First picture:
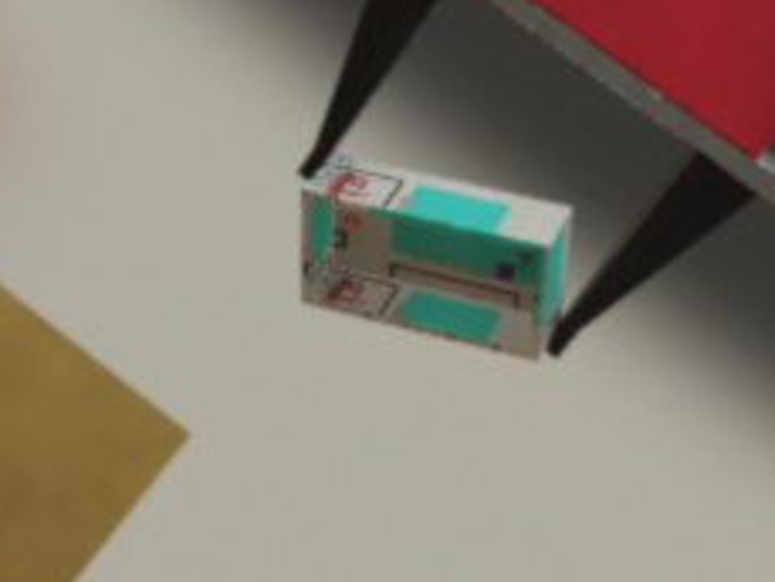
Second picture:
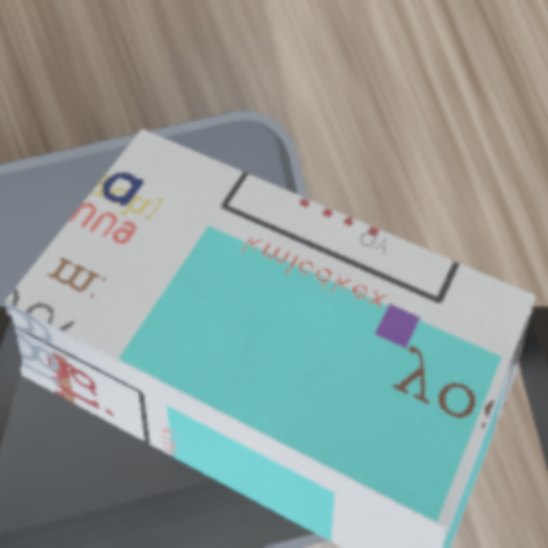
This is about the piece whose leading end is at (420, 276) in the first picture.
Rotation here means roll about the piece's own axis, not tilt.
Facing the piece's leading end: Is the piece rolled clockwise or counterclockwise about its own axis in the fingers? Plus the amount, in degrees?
counterclockwise, 27.6°

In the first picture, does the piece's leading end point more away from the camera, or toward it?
toward

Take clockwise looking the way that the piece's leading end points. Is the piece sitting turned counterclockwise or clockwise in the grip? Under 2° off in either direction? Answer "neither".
clockwise

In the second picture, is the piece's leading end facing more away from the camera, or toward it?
away
